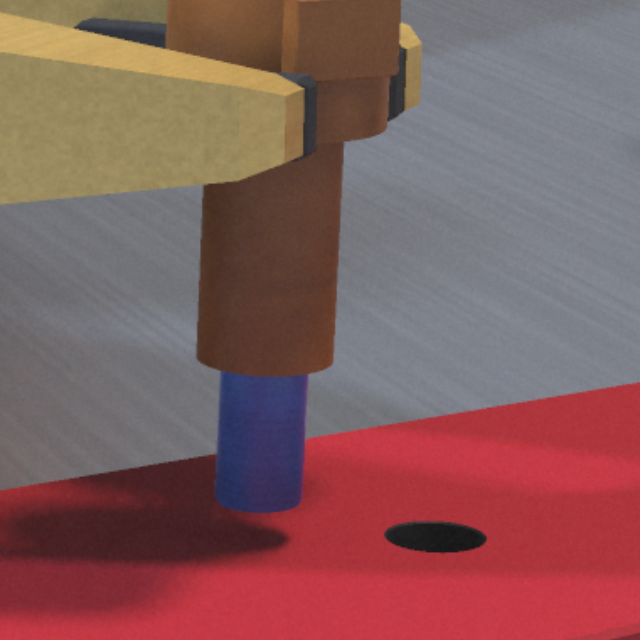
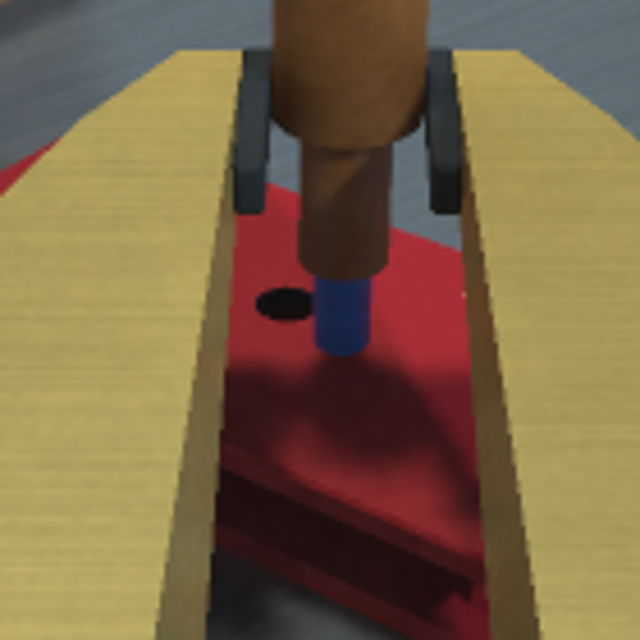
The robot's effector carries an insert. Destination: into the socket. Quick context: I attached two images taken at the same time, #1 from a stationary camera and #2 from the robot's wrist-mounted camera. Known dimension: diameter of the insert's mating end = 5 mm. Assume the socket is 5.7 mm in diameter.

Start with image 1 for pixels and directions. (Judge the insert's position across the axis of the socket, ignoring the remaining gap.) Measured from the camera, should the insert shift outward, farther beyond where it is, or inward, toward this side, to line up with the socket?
Outward

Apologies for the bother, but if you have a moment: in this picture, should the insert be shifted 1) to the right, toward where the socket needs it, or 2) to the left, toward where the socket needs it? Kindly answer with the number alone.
1
